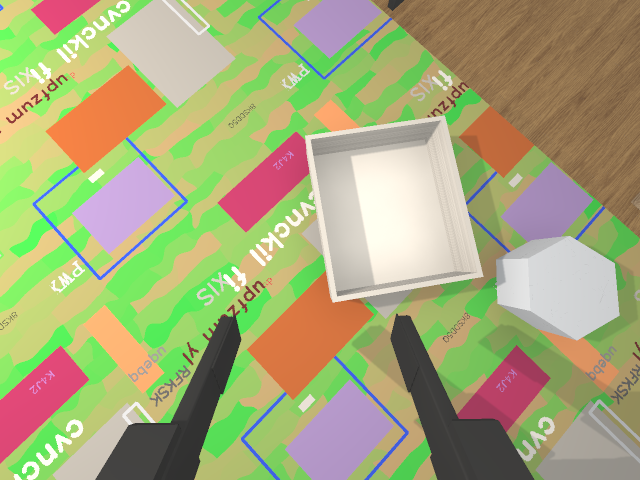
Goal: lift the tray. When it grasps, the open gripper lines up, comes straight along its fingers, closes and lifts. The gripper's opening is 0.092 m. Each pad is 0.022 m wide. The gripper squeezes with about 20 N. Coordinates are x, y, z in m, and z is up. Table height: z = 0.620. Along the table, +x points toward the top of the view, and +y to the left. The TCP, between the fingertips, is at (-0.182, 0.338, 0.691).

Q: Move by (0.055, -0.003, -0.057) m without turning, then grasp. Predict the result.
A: It's held firmly, and lifts cleanly.

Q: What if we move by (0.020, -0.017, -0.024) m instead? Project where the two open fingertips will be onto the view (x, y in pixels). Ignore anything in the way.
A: (275, 288) and (403, 287)

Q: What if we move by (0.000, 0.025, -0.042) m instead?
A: (225, 312) and (342, 311)
